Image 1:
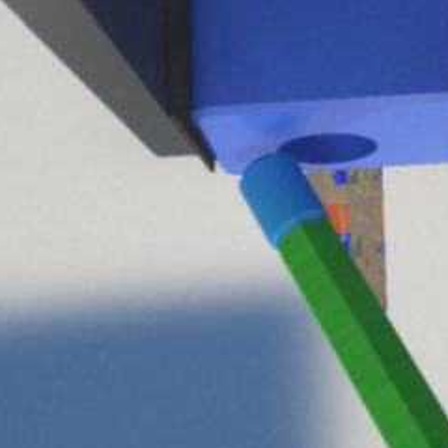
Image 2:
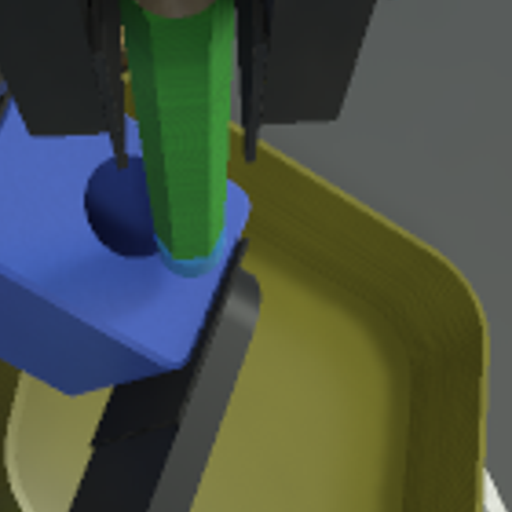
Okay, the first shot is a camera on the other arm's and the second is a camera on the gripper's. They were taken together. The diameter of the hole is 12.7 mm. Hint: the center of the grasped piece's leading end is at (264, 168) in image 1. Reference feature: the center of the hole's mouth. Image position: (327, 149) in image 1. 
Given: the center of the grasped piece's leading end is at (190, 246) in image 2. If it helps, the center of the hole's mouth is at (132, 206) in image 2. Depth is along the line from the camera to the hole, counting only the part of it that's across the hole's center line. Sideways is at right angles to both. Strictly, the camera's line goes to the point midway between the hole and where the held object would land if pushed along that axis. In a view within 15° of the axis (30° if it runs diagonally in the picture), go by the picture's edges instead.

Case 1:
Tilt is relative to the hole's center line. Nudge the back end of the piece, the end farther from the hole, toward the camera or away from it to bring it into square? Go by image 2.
Away from it

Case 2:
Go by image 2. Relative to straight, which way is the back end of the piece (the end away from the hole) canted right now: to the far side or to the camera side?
Camera side

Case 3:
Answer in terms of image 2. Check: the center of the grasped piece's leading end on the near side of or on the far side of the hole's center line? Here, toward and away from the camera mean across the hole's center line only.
far side

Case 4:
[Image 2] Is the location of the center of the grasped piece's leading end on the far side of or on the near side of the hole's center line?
far side

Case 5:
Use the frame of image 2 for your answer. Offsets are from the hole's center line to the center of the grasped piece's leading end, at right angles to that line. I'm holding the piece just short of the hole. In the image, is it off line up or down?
down
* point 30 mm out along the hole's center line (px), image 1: (341, 393)
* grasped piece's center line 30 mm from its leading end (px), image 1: (385, 376)
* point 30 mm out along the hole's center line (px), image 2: (261, 146)
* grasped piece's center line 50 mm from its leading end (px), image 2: (185, 143)
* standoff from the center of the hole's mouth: 2.5 mm
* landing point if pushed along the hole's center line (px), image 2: (180, 250)
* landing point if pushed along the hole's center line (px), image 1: (263, 149)

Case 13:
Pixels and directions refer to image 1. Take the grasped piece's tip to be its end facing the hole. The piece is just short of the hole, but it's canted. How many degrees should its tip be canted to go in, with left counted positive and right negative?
-25°

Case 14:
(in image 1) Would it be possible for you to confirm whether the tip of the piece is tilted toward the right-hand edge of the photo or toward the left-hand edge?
It is tilted toward the left-hand edge.

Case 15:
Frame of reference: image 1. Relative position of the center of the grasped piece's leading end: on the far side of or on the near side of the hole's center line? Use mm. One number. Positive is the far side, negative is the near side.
-1.2

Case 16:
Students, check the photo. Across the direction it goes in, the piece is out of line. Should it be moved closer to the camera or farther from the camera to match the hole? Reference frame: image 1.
Farther
